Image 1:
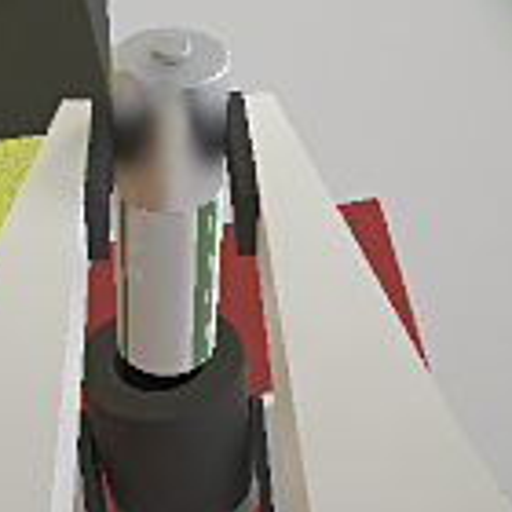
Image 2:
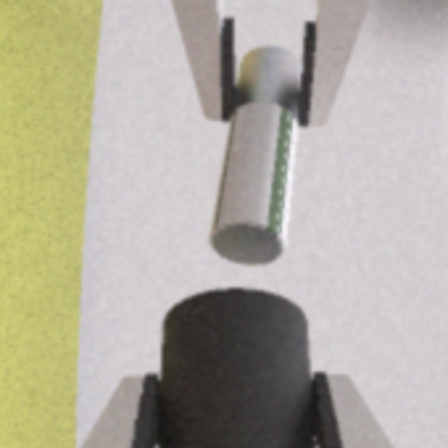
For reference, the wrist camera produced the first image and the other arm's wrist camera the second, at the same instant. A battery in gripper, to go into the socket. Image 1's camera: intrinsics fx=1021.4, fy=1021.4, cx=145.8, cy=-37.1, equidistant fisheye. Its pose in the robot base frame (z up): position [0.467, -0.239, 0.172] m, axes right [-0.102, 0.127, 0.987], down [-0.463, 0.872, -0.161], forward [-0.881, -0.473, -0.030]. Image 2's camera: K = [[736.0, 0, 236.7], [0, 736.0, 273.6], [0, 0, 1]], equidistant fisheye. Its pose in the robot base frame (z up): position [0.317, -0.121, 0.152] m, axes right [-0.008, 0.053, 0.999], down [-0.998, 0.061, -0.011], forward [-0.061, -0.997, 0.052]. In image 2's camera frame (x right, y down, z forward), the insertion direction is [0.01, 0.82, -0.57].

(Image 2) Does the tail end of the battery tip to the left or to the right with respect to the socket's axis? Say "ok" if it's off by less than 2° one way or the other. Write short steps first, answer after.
Tip at (246, 245)
50 mm back along its center line: (271, 68)
If it were straight, that would be at (242, 73)
The difference has a component of 28.2 px to the right
At about 4.34 px/mm, that's 28.2 / 4.34 = 6.5 mm
Its tail end leans asin(6.5 / 50) = 7° that way, so its tip points to the left
Answer: Right
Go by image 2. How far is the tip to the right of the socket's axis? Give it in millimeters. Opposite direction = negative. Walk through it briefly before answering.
Tip at (246, 245), socket at (235, 328)
Gap along the axis ≈ 12.6 mm
Pushed straight in, it lands at (248, 302)
Its miss has a component of 13.2 px to the right
Scale that way ≈ 5.5 px/mm
Offset = 13.2 / 5.5 = 2.4 mm
Answer: 2.4
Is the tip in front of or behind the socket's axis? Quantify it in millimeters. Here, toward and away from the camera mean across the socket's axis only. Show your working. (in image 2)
Image 2: tip at (246, 245), socket at (235, 328)
Image 1: tip at (166, 341), socket at (160, 358)
Let g be the gap along the axis, d the offset away from image 2's camera, and s the offset to the right in image 2
s ≈ 2.4 mm
In image 2 it looks 15.3 mm out along the axis: 0.86 g - 0.51 d + 0.01 s = 15.3
In image 1 it looks 2.4 mm out along the axis: 0.7 g + 0.71 d - 0.09 s = 2.4
Solving: g = 12.6 mm, d = -8.7 mm
Answer: 8.7 mm in front
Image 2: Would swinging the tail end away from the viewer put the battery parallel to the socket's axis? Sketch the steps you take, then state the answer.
Tip at (246, 245)
50 mm back along its center line: (271, 68)
If it were straight, that would be at (242, 73)
The difference has a component of 6.3 px toward the viewer
At about 3.32 px/mm, that's 6.3 / 3.32 = 1.9 mm
Its tail end leans asin(1.9 / 50) = 2° that way, so its tip points away from the viewer
Answer: Yes
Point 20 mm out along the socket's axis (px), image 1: (144, 267)
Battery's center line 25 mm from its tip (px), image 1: (168, 214)
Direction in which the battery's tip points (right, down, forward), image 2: [-0.12, 0.84, -0.53]
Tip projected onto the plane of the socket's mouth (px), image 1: (175, 396)
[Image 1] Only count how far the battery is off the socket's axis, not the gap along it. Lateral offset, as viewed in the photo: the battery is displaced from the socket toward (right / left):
Right
